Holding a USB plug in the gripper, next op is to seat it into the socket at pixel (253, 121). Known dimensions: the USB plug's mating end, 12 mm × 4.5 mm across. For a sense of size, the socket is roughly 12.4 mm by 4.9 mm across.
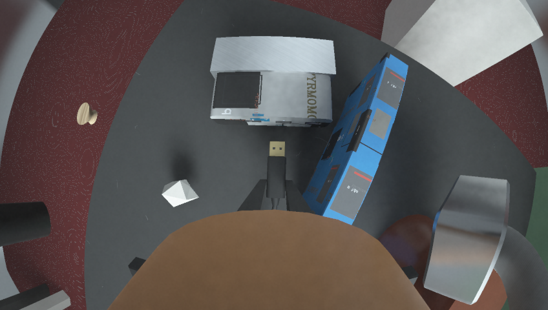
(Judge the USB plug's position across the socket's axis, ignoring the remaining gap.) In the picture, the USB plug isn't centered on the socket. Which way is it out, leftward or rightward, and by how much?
Rightward, 20.1 mm

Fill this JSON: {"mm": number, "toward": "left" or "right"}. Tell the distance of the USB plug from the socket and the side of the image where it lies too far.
{"mm": 20.1, "toward": "right"}

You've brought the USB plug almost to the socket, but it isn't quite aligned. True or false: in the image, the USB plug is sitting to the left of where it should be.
False
